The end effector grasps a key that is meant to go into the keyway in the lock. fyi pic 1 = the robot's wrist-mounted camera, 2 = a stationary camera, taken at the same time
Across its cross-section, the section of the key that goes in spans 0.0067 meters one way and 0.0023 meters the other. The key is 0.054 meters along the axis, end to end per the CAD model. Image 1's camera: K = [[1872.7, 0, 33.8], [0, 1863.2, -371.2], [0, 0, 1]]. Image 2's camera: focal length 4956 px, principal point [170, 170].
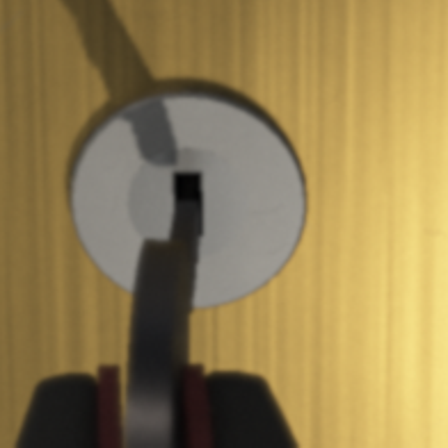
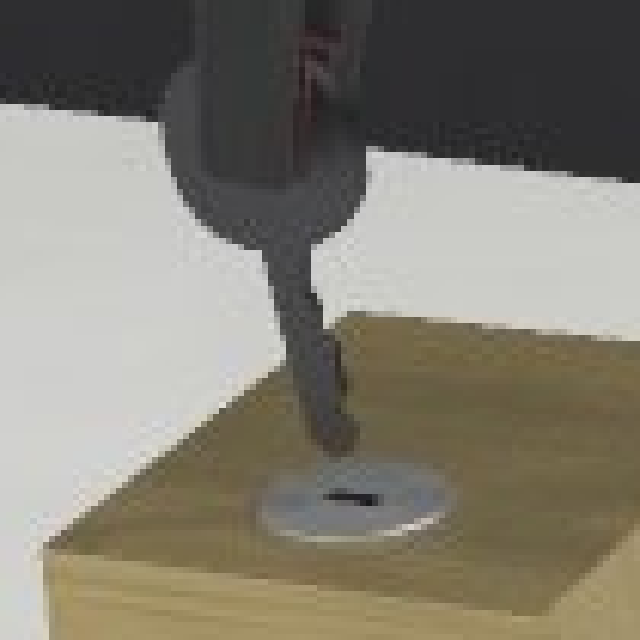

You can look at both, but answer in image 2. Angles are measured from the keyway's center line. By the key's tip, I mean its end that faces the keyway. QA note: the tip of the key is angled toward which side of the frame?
Right

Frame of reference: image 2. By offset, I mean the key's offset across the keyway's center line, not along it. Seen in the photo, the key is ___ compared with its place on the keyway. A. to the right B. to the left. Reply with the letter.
B

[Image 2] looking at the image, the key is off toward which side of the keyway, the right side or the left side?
the left side

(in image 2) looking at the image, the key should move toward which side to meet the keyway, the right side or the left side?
the right side
